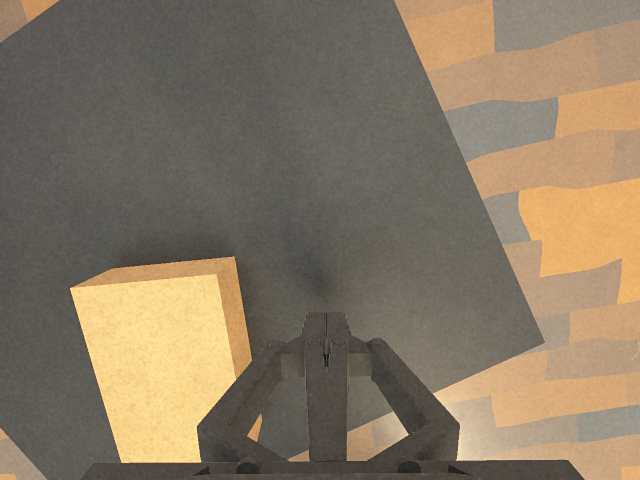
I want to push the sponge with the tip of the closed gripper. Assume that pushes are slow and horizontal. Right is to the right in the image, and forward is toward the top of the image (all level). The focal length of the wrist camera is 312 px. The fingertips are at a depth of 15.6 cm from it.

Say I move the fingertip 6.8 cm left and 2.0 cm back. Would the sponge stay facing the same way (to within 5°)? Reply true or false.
true

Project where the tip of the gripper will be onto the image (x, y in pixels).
(194, 356)

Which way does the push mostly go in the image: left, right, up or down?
left

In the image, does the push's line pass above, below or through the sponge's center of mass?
Through it

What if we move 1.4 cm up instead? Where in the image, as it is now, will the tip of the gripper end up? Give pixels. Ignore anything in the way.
(325, 336)
